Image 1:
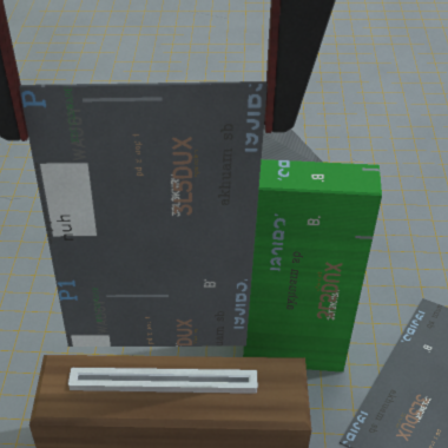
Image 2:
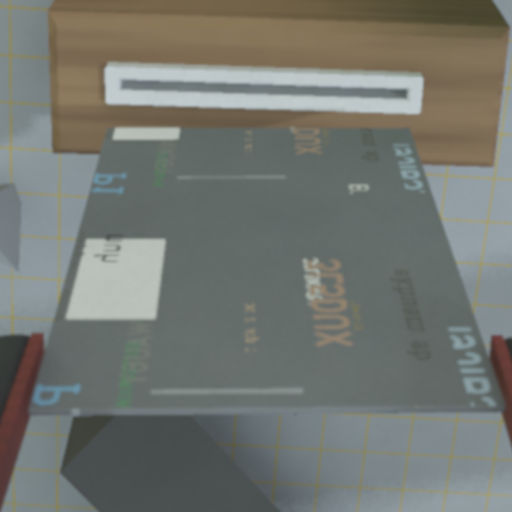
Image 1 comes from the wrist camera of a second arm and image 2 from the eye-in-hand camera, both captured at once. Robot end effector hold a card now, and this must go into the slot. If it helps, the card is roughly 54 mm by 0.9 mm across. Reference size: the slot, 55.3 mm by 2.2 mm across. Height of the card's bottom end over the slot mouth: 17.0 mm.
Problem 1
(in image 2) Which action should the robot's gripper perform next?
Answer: Shift the card 1 mm right and 1 mm to the near side. Then push it straight in.
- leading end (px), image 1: [156, 345]
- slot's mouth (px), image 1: [162, 377]
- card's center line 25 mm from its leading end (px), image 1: [153, 286]
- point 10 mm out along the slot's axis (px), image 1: [161, 357]
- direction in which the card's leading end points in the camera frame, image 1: [0.03, 0.66, 0.75]
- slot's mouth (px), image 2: [264, 90]
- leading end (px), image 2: [258, 129]
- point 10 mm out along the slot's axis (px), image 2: [264, 108]
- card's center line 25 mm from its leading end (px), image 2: [260, 187]
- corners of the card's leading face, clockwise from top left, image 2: [114, 127], [401, 127], [401, 131], [115, 132]
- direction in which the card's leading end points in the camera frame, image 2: [-0.02, -0.38, 0.93]
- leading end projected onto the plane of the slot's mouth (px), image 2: [258, 96]
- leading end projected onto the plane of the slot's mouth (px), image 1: [159, 380]
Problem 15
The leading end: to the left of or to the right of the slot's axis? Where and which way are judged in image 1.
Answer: left
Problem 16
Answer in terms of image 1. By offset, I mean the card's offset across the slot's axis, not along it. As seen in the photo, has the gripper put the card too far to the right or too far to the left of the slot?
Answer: It has put it too far to the left.
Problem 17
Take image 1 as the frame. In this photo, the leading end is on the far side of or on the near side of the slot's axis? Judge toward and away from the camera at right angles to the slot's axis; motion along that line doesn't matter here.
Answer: near side
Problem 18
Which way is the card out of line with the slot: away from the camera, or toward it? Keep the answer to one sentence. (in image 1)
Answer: It is out of line toward the camera.
